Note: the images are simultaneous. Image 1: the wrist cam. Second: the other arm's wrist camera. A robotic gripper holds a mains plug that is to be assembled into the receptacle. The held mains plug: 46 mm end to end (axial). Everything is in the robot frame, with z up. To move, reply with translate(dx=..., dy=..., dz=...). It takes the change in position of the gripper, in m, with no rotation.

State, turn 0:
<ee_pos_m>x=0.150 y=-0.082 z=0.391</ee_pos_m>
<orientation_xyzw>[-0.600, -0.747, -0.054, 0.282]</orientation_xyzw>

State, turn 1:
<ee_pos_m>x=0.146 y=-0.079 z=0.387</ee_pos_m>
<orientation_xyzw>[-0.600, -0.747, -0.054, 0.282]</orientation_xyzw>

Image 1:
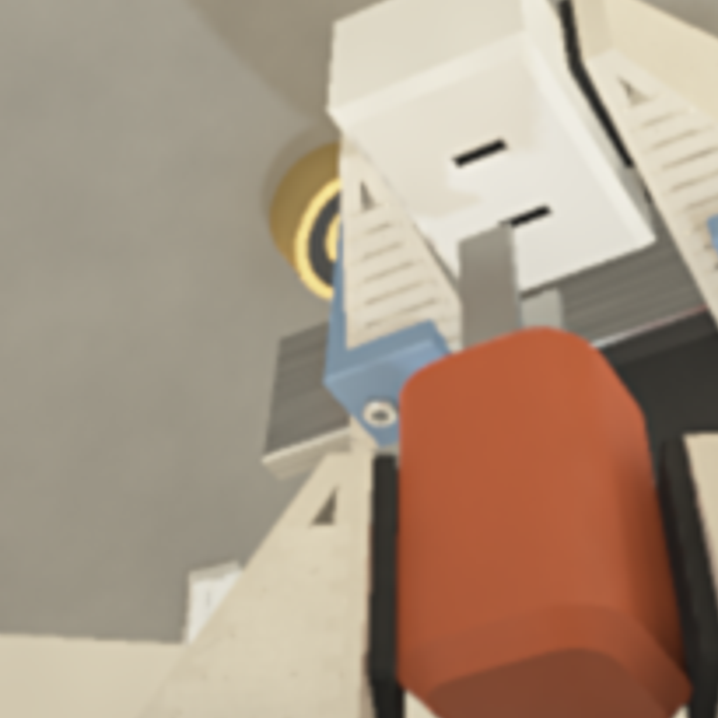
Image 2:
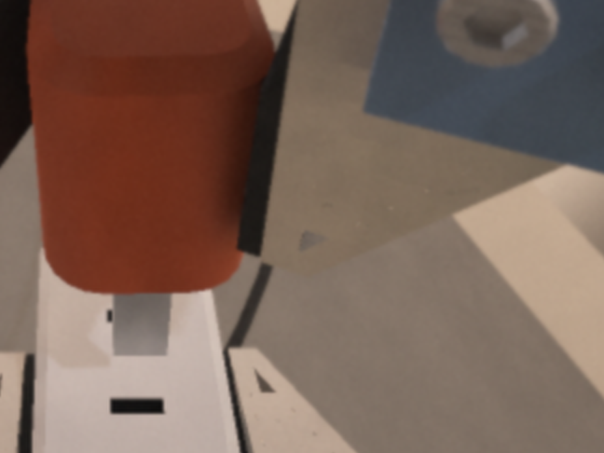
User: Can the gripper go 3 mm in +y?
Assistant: translate(dx=0.000, dy=0.003, dz=0.000)
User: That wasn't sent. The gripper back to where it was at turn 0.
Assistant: translate(dx=0.004, dy=-0.003, dz=0.004)
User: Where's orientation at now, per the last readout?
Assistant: [-0.600, -0.747, -0.054, 0.282]
